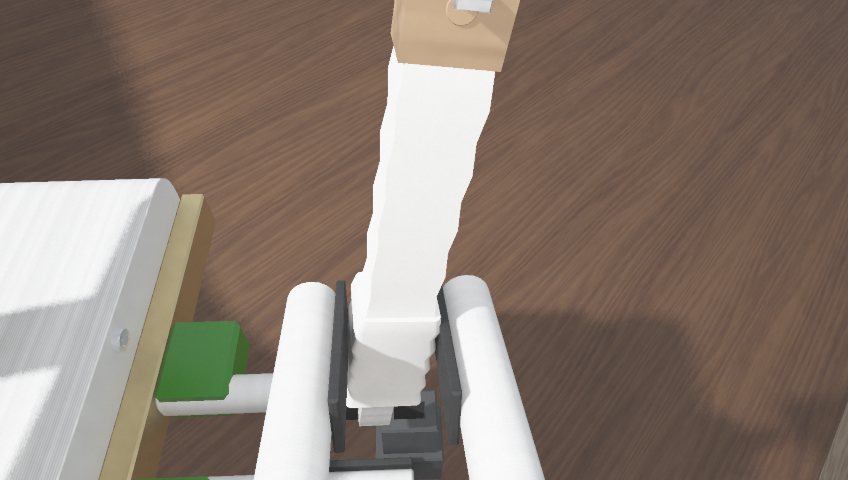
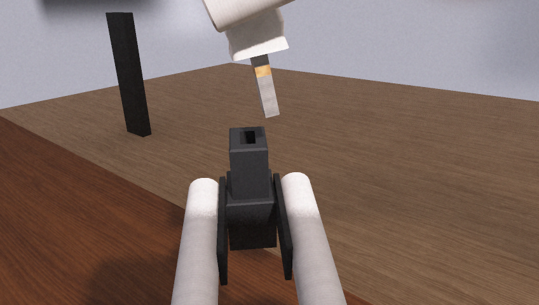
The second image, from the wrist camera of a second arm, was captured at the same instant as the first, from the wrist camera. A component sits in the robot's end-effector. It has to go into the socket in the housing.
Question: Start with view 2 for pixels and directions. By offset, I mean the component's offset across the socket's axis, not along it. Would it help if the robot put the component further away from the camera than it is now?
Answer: Yes
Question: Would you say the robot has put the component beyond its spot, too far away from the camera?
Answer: No
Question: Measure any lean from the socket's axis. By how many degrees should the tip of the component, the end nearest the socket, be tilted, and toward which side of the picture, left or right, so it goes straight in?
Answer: 11° to the left
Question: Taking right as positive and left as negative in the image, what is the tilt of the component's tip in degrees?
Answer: 11°
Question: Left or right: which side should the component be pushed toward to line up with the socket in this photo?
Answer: left
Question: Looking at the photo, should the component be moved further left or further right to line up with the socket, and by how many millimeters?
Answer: Further left, 4.7 mm
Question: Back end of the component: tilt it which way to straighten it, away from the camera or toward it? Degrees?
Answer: Toward the camera, 8°
